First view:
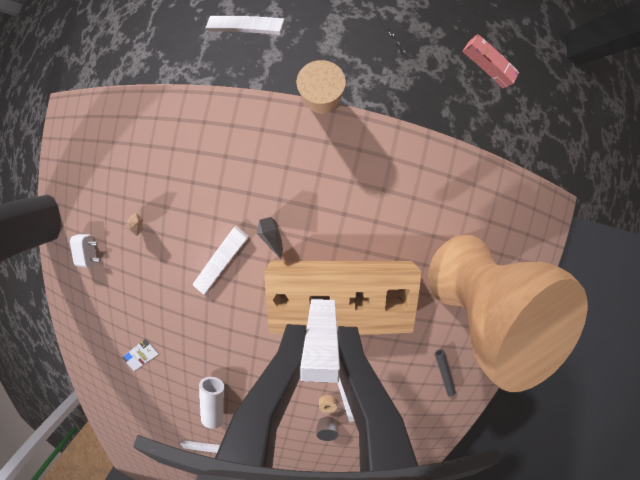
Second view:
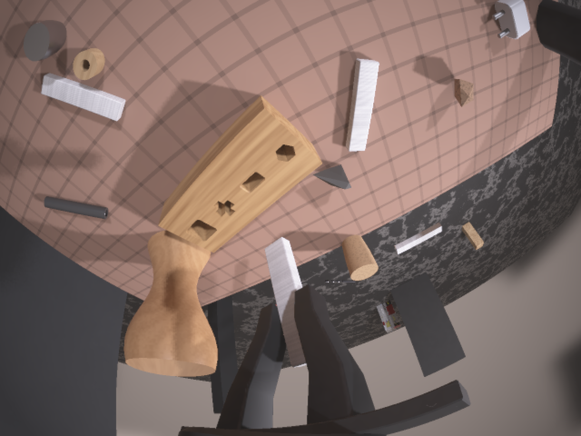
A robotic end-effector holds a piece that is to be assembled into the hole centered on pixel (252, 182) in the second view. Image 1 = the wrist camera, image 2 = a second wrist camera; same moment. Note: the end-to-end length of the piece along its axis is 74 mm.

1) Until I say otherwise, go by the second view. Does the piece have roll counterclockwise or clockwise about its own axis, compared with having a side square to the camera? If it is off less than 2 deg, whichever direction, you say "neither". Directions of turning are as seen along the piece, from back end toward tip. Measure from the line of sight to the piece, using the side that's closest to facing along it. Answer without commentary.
Counterclockwise
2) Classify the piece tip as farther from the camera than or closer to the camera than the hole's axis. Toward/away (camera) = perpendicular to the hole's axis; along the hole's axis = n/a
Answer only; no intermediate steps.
Farther
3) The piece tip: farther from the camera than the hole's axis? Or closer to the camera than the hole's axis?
Farther
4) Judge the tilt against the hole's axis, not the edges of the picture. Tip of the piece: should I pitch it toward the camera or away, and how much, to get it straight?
Away, 3.9°
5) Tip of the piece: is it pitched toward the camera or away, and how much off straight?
Toward, 3.9°
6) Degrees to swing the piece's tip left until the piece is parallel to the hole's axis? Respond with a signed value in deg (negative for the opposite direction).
-3.2
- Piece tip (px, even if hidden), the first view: [323, 305]
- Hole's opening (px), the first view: [320, 301]
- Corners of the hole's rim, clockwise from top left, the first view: [310, 296], [330, 296], [330, 306], [310, 306]
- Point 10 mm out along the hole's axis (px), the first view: [319, 307]
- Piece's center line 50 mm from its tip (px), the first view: [321, 344]
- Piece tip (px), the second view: [276, 244]
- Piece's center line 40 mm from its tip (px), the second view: [291, 303]
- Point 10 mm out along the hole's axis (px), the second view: [253, 191]
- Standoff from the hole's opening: 44.1 mm
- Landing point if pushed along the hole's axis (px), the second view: [268, 198]
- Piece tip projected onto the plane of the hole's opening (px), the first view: [323, 279]
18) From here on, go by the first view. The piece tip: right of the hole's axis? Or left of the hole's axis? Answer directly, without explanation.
Right
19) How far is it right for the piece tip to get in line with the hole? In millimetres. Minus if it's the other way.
-2.2
